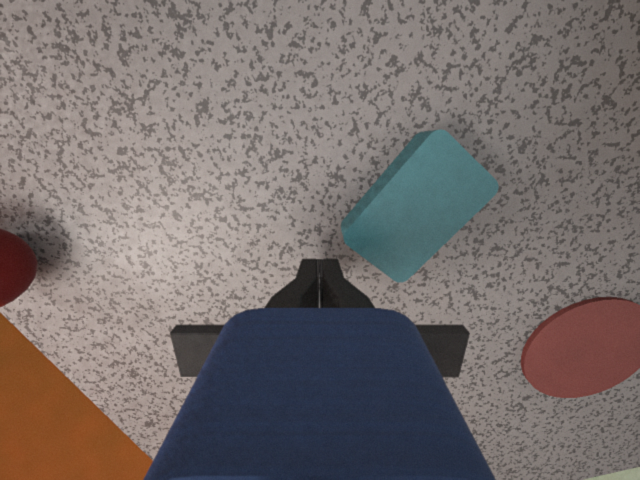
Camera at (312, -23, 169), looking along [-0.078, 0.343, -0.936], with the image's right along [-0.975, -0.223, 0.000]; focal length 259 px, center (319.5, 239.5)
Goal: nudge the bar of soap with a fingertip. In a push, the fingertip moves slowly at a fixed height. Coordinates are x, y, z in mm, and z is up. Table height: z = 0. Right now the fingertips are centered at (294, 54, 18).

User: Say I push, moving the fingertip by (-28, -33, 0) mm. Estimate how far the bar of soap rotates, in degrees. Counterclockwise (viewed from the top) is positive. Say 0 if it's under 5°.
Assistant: 0
